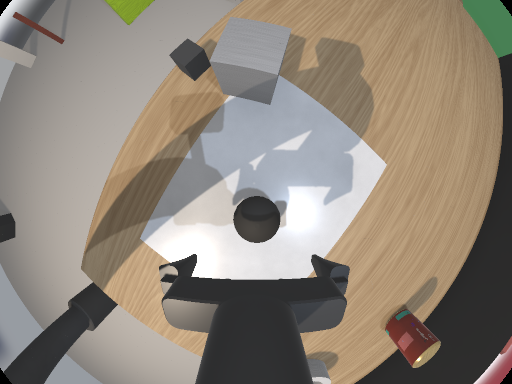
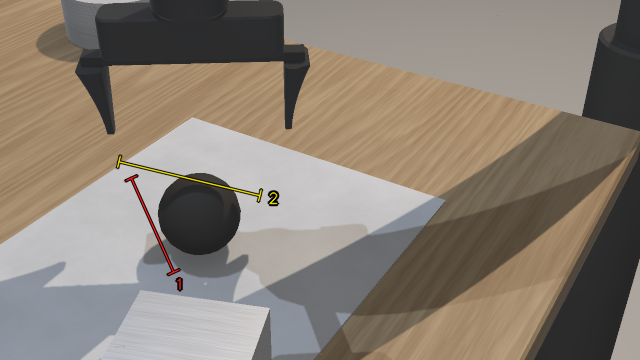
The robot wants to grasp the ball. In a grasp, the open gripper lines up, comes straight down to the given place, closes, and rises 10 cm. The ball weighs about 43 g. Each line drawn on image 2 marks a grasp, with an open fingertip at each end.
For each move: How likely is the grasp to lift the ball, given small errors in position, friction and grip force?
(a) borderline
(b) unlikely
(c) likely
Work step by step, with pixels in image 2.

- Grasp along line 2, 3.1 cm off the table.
Open fingertips: (118, 161) and (259, 195)
Way in: clear.
The fingers overlap it by 0.9 cm from their tips.
They only catch its edge, so the first finger pushes it aside.
Answer: b
